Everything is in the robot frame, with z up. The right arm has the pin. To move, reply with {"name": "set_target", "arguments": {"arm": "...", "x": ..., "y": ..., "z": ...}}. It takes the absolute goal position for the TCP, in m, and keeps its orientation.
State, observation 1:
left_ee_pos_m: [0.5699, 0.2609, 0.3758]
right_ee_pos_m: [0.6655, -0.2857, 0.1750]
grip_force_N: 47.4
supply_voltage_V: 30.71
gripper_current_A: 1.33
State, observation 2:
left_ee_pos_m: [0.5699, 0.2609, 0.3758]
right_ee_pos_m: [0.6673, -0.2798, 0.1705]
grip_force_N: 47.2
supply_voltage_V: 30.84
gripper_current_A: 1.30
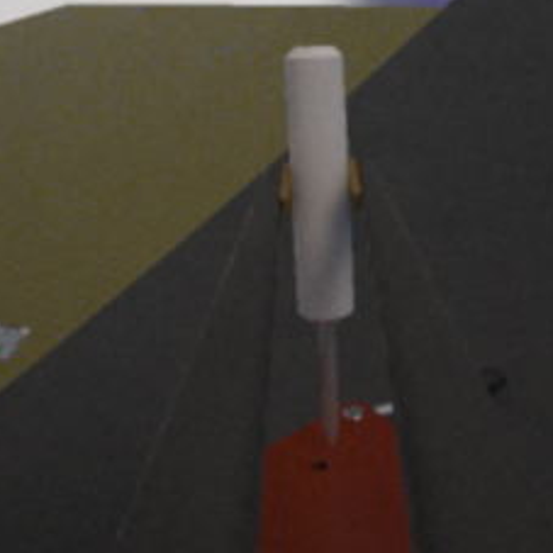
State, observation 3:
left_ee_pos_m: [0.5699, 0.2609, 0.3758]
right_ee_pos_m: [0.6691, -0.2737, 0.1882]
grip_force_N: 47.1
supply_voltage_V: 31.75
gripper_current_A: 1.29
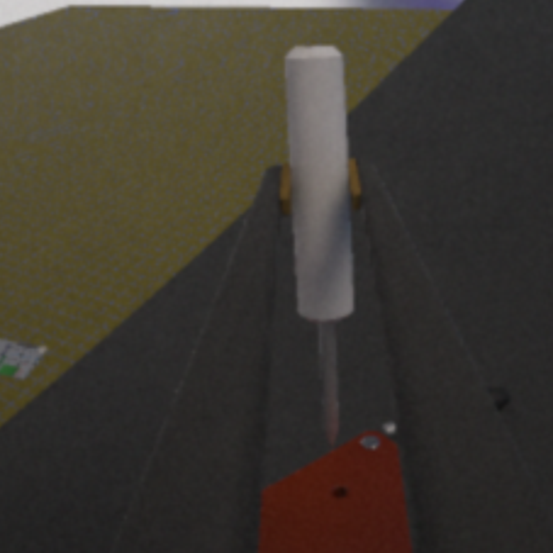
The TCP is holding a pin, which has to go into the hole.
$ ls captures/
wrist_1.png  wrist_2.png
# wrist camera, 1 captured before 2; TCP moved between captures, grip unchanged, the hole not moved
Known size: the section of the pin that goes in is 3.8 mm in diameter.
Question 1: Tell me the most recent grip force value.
47.1 N
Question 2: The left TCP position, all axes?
[0.5699, 0.2609, 0.3758]
